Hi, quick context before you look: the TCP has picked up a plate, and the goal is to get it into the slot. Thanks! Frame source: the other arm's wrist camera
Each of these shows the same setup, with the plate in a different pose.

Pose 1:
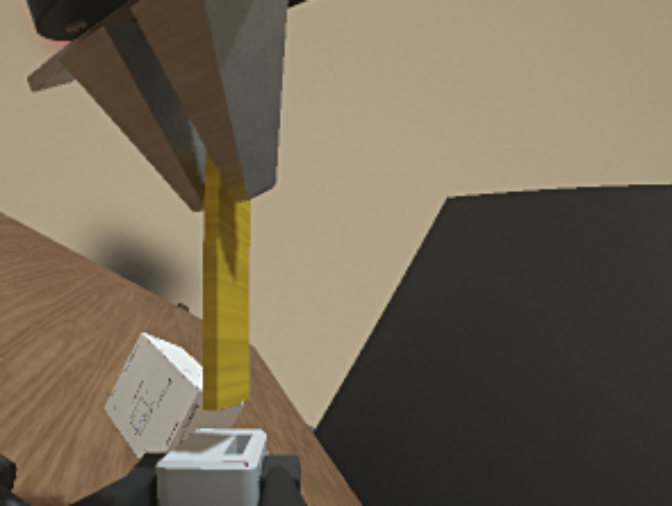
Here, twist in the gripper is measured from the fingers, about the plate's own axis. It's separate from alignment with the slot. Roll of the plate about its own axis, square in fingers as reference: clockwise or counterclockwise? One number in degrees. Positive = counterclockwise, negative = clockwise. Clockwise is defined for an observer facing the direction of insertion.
27
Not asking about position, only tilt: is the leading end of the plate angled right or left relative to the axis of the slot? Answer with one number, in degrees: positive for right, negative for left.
0
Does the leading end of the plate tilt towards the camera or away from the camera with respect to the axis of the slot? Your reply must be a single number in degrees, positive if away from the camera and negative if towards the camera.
0
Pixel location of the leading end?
[228, 405]

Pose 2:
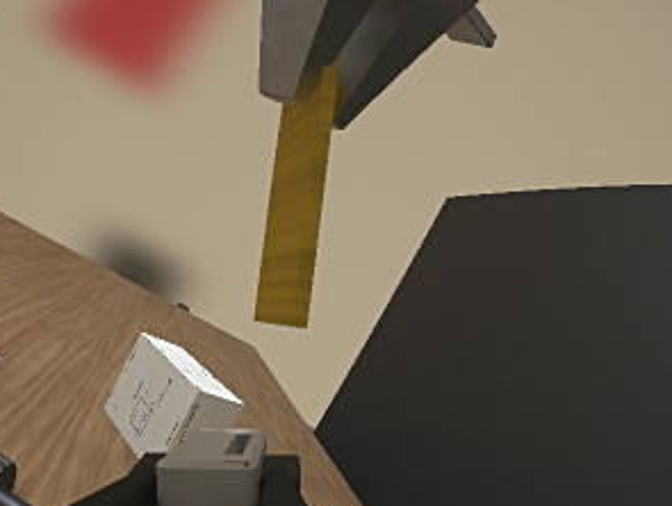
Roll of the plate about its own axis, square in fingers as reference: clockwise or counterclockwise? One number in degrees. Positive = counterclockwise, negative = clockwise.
-30
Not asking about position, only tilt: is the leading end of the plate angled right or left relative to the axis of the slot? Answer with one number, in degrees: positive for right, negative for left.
-7
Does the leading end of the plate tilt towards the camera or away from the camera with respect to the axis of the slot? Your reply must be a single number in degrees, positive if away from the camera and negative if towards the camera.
3
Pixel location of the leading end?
[277, 324]

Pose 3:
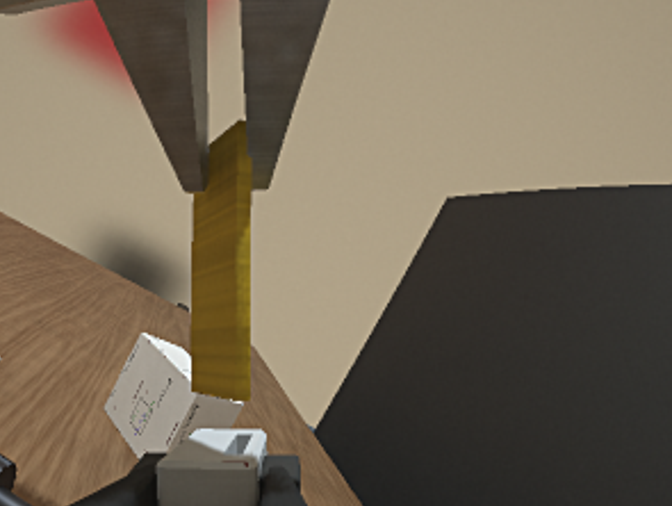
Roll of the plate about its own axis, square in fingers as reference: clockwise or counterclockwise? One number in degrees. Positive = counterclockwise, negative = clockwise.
31
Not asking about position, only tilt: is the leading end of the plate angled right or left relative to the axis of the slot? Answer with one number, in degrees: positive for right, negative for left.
0
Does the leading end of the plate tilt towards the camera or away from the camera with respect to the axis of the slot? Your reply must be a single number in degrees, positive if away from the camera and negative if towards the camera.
0
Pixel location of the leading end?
[217, 396]

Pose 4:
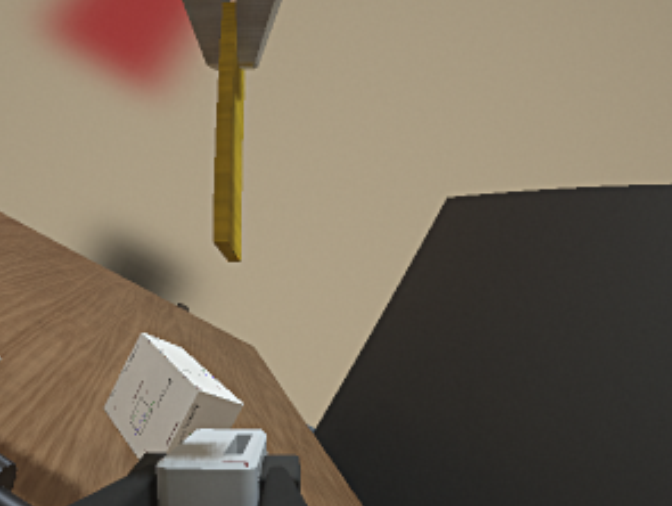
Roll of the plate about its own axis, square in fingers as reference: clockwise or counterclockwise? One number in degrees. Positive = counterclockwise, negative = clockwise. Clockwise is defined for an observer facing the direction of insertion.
0
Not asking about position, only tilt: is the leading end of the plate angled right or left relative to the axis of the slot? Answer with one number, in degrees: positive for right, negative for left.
0
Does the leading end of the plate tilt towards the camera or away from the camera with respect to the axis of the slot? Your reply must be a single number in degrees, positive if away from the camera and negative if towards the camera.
0
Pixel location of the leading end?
[228, 253]

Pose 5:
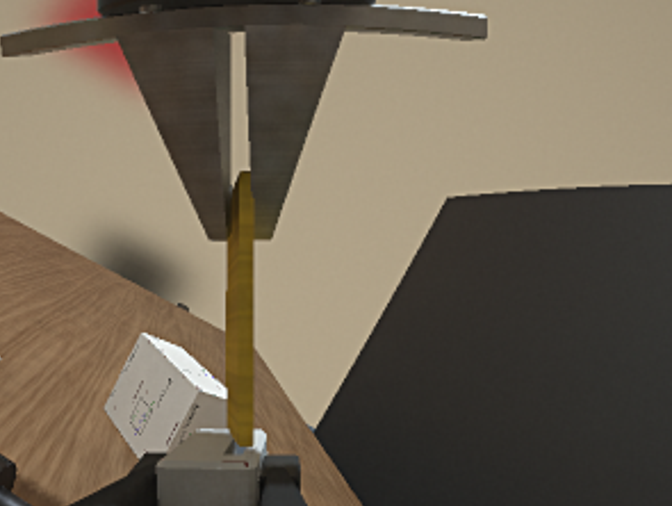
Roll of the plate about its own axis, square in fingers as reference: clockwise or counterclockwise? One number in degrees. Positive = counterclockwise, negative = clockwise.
13
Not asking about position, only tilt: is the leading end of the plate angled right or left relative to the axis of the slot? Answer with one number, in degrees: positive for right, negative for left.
0
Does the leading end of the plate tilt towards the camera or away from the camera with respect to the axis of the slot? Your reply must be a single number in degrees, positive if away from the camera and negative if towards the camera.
1
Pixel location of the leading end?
[238, 436]

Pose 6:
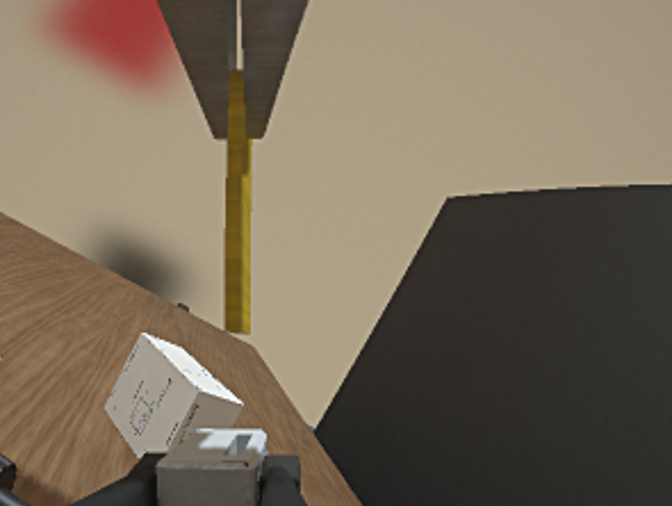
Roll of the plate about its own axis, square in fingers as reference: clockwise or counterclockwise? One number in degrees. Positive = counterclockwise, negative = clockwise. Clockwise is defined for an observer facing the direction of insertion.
0
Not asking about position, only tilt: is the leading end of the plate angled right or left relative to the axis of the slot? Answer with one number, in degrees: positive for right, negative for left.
0
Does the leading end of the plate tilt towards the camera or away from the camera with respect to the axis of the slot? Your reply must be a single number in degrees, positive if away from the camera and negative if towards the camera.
0
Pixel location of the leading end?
[238, 332]

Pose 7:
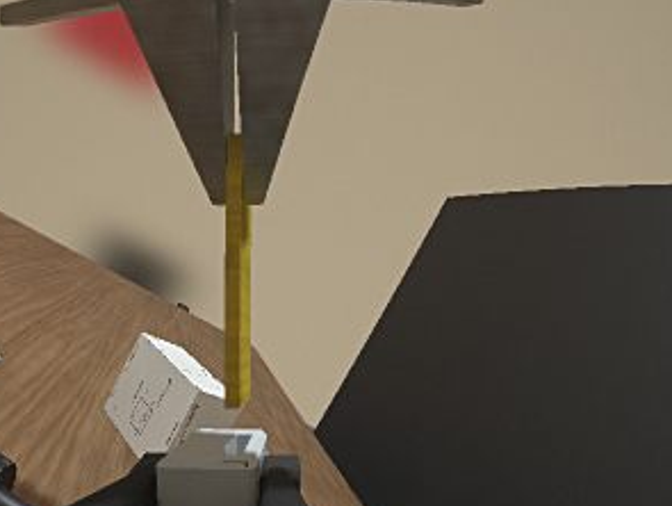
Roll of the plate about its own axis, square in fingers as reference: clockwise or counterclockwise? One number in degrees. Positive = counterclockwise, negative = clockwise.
1
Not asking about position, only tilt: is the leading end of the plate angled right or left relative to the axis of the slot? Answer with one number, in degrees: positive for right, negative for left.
0
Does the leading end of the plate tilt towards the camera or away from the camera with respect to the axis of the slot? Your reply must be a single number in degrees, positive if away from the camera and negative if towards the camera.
0
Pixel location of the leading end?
[238, 402]

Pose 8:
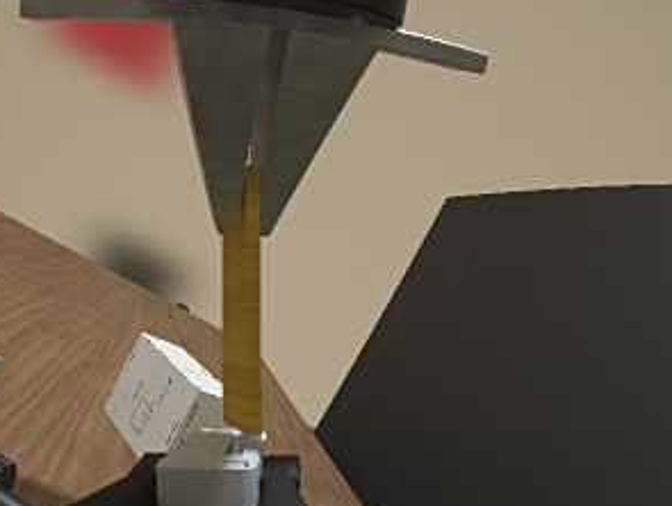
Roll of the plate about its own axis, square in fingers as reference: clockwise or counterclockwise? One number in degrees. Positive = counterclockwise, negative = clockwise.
3
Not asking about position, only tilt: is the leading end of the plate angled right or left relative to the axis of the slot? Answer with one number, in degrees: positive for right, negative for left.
1
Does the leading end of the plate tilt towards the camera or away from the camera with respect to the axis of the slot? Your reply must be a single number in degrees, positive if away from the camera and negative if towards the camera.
0
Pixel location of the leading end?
[240, 428]
